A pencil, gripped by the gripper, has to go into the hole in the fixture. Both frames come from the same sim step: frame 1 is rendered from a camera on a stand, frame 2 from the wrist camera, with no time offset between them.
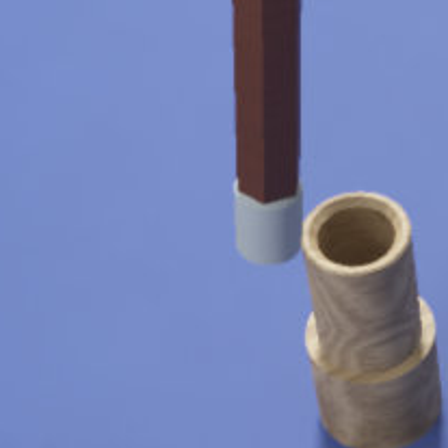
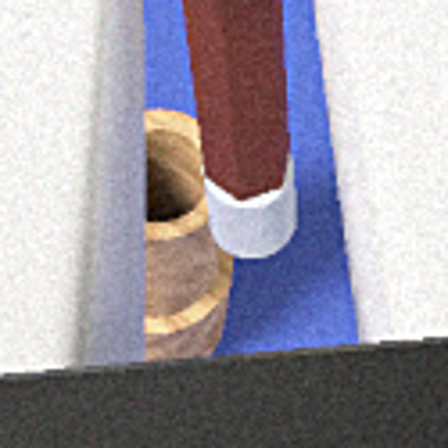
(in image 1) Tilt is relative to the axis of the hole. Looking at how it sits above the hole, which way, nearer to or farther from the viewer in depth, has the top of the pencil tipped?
Away from the viewer
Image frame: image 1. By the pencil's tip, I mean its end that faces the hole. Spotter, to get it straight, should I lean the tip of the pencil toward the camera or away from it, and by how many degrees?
Away from the camera, 3°
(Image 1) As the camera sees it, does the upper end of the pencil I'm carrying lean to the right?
Yes
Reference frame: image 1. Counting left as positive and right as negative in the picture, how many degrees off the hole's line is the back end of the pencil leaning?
-8°
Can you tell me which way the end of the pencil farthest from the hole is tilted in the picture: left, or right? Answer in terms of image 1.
Right
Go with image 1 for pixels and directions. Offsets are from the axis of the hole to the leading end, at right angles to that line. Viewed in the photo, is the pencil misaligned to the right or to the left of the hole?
Left
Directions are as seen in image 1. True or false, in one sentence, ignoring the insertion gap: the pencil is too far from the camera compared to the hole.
False, it is not too far from the camera.
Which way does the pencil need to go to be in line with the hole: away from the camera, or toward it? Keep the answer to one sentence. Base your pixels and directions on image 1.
It needs to go away from the camera.
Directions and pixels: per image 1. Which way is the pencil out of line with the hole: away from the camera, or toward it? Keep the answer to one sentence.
It is out of line toward the camera.
